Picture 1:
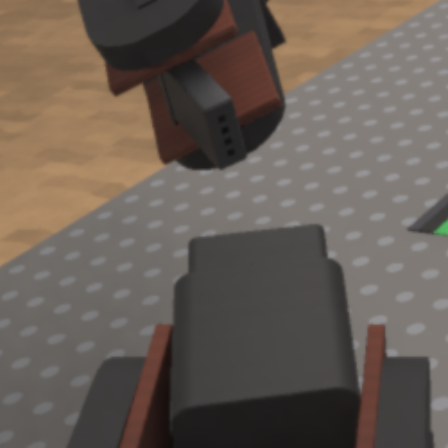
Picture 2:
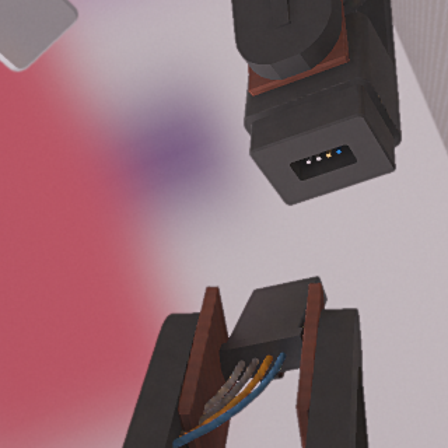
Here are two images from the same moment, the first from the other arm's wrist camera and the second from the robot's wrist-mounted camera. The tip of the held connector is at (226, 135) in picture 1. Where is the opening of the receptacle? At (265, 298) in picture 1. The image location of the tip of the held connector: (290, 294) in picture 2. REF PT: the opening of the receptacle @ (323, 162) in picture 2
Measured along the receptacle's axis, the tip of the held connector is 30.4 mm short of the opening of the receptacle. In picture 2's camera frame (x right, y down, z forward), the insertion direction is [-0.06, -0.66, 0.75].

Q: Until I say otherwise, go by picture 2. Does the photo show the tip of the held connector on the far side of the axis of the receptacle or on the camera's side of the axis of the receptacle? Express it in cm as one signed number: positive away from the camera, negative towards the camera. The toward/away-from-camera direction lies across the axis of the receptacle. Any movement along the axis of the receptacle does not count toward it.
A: -0.17
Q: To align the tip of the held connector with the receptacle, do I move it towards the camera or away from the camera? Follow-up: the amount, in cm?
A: 0.17 cm away
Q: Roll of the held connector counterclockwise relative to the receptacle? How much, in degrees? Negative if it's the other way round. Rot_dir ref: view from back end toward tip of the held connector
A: -5
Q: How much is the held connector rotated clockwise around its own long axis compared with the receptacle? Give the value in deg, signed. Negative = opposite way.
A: 5
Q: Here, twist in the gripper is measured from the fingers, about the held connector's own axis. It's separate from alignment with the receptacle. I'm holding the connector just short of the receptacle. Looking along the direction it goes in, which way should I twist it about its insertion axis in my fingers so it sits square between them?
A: Clockwise
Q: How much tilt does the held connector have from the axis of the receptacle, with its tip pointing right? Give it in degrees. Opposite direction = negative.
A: 11
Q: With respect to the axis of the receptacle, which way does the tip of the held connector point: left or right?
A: Right
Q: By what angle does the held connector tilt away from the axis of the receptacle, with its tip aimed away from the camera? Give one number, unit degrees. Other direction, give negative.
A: 22
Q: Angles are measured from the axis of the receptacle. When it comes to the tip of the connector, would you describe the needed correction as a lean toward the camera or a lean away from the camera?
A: Toward
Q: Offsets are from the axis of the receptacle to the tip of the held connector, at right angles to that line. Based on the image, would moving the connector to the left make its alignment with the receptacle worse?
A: Yes
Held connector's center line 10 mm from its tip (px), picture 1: (196, 102)
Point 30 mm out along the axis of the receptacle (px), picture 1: (256, 155)
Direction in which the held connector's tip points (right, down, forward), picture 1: [0.57, 0.49, -0.66]
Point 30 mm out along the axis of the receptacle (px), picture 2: (322, 299)
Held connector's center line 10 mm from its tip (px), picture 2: (275, 329)
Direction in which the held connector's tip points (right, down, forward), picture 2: [0.10, -0.33, 0.94]
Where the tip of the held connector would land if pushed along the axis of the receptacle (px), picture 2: (295, 155)
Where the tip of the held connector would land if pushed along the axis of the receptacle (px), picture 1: (230, 280)
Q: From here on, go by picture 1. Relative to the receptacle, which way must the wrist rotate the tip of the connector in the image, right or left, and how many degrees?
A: Left, 24 degrees
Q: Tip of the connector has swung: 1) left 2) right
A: 2
